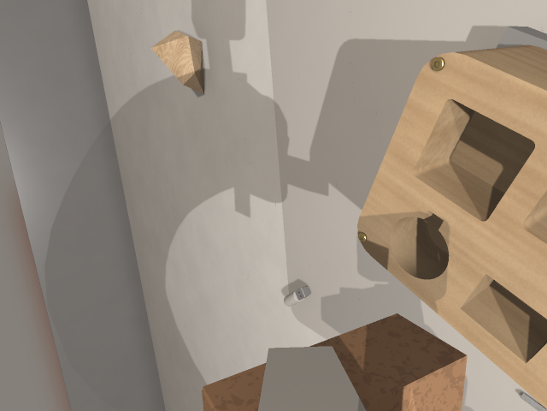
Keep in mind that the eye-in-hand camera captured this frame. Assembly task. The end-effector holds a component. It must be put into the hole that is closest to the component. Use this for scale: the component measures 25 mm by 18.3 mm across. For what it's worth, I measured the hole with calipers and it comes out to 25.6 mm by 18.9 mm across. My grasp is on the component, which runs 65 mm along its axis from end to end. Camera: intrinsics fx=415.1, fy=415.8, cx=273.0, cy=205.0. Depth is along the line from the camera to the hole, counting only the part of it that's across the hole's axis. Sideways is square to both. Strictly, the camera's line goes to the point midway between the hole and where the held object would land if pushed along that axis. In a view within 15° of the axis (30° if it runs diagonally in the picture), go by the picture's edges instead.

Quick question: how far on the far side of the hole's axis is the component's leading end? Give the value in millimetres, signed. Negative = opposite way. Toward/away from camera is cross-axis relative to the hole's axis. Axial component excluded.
2.1
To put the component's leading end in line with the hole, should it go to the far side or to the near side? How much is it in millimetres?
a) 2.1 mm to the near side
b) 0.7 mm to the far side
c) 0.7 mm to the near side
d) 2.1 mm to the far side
a
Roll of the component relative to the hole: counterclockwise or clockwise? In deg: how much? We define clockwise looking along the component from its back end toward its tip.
counterclockwise, 25.7°
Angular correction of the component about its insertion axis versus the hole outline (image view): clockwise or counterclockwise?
clockwise
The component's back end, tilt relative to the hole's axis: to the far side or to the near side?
far side
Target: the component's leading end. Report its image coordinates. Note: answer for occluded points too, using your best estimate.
[428, 359]
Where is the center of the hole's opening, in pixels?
[505, 318]
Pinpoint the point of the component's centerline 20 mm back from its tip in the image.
[376, 383]
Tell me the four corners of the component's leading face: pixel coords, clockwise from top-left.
[399, 315], [466, 355], [461, 409], [397, 362]
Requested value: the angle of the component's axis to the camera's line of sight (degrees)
50.3°
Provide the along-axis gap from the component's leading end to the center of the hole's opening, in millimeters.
36.8 mm
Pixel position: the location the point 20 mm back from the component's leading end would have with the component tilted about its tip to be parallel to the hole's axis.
[386, 395]
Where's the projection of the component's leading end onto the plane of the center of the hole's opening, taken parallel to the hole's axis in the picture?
[487, 308]
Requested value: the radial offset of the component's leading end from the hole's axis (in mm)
6.3 mm
